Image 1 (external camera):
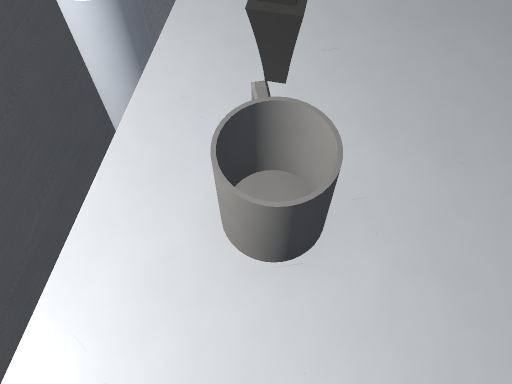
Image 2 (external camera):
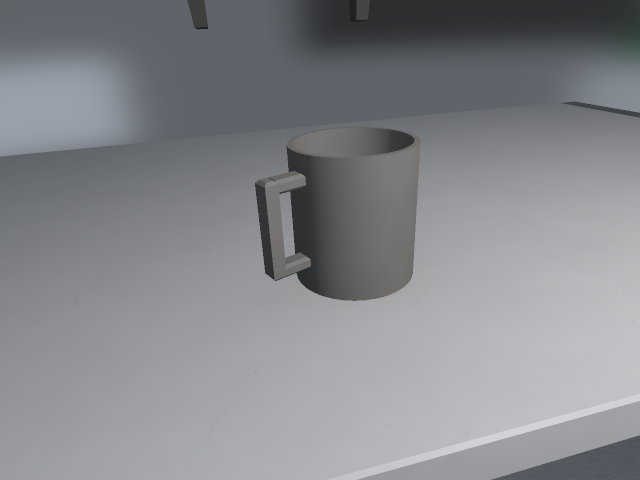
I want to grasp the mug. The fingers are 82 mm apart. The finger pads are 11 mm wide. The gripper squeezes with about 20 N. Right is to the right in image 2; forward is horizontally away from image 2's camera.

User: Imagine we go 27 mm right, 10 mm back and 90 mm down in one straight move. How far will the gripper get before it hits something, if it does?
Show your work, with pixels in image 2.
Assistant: Path of the gripper's tip: (283, 25) to (336, 184)
Height above the table: 164 mm to 74 mm
After 86 mm, a finger hits the mug at (259, 180).
Answer: About 86 mm
